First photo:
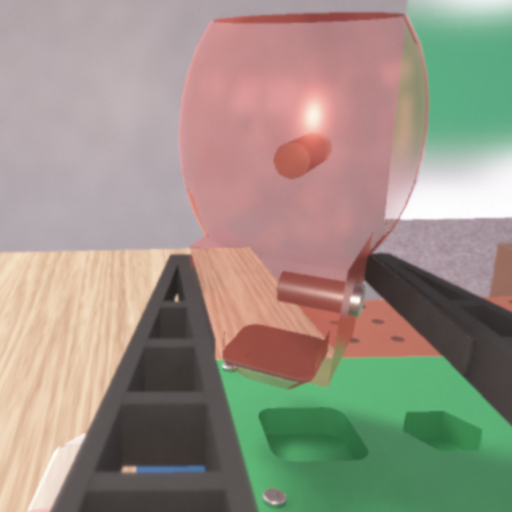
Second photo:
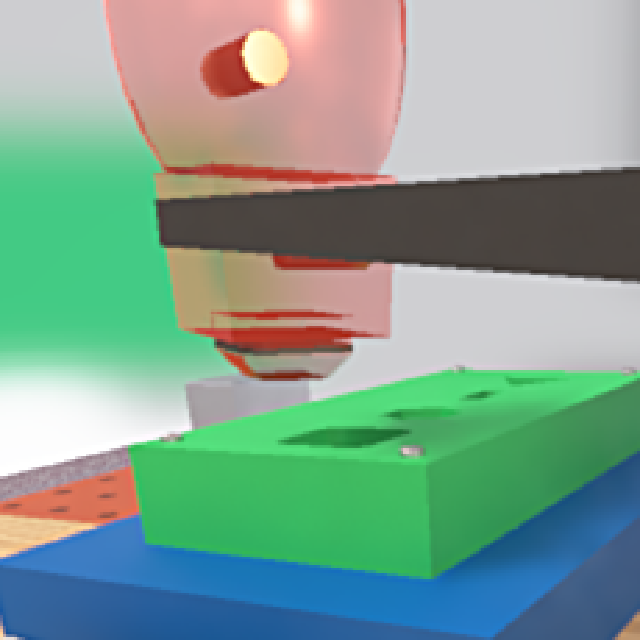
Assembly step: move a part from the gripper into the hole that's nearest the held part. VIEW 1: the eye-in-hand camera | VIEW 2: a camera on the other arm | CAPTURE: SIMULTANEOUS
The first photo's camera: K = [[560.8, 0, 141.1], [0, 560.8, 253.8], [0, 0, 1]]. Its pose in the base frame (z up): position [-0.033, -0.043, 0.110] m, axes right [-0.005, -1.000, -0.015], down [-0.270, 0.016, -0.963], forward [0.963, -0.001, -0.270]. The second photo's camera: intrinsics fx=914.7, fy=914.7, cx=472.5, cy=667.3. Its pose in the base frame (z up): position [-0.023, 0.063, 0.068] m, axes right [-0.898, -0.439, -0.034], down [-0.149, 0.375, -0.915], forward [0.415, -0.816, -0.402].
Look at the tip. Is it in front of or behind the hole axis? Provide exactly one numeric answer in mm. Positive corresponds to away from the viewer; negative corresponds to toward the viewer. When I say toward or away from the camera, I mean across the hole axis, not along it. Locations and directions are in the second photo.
-1.5

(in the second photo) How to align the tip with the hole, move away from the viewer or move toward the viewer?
Away

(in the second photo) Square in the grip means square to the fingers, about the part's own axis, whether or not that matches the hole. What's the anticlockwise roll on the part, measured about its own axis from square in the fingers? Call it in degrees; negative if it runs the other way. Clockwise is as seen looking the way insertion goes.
-30

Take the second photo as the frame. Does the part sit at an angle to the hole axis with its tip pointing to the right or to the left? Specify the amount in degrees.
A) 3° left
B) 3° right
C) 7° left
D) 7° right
A

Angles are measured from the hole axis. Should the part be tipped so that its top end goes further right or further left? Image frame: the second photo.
left

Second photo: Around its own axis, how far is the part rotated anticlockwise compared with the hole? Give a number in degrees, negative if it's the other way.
-30

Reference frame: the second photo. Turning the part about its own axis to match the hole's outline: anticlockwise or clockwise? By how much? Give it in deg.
Anticlockwise, 30°

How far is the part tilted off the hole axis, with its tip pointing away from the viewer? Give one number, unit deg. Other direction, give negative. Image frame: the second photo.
1

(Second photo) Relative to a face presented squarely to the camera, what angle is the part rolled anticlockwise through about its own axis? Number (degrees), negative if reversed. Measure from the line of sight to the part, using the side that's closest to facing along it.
23

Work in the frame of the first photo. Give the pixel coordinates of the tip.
[274, 370]

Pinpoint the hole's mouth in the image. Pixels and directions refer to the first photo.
[310, 432]

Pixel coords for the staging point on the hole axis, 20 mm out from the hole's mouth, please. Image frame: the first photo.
[316, 347]

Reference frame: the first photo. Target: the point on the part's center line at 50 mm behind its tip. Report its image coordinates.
[292, 144]

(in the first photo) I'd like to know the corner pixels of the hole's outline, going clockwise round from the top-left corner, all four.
[255, 408], [340, 406], [375, 460], [275, 461]

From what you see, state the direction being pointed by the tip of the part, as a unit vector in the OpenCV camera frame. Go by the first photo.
[0.00, 0.95, 0.32]

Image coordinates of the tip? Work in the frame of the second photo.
[285, 376]

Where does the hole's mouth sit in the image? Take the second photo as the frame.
[345, 436]

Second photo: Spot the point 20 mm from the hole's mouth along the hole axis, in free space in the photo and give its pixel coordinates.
[335, 319]

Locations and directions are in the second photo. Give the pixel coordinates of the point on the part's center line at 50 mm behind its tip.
[264, 34]

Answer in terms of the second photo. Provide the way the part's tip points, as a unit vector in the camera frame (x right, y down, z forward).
[-0.02, 0.91, 0.42]

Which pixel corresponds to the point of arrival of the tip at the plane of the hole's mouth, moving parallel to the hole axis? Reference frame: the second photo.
[292, 441]

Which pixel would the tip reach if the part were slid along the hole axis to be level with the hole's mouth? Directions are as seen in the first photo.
[271, 415]
